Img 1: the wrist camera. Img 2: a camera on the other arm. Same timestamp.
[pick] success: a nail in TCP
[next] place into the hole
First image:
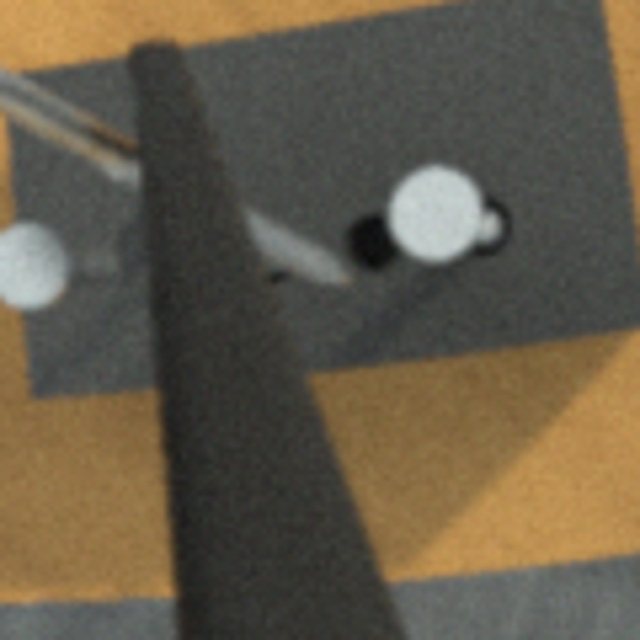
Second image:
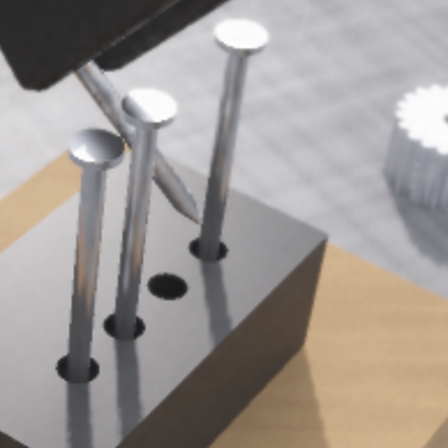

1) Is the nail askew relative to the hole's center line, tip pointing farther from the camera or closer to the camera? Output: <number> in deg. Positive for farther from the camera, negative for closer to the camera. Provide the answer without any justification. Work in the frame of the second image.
+13
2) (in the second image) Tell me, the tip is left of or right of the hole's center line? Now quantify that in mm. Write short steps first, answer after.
Tip at (199,223), hole at (167,286)
Gap along the axis ≈ 11.1 mm
Pushed straight in, it lands at (188,298)
Its miss has a component of 22.8 px right
Scale that way ≈ 8.65 px/mm
Offset = 22.8 / 8.65 = 2.6 mm
Answer: 2.6 mm right
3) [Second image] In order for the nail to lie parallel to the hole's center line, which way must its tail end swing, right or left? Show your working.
Tip at (199,223)
20 mm back along its center line: (112,105)
If it were straight, that would be at (222,70)
The difference has a component of 104.2 px left
At about 9.86 px/mm, that's 104.2 / 9.86 = 10.6 mm
Its tail end leans asin(10.6 / 20) = 32° that way, so its tip points right
Answer: right
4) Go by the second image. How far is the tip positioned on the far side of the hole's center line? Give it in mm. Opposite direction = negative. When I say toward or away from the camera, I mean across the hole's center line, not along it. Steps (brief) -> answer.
Tip at (199,223), hole at (167,286)
Gap along the axis ≈ 11.1 mm
Pushed straight in, it lands at (188,298)
Its miss has a component of 9.2 px closer to the camera
Scale that way ≈ 5.68 px/mm
Offset = 9.2 / 5.68 = 1.6 mm
Answer: -1.6
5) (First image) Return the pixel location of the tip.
(351,282)
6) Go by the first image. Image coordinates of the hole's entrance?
(373,243)
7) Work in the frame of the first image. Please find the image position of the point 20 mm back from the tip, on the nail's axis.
(166,182)
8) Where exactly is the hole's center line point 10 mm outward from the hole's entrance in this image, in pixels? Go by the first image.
(351,240)
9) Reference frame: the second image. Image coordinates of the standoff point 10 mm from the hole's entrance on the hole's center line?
(176,219)
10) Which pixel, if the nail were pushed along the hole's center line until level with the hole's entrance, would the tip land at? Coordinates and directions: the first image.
(375,281)
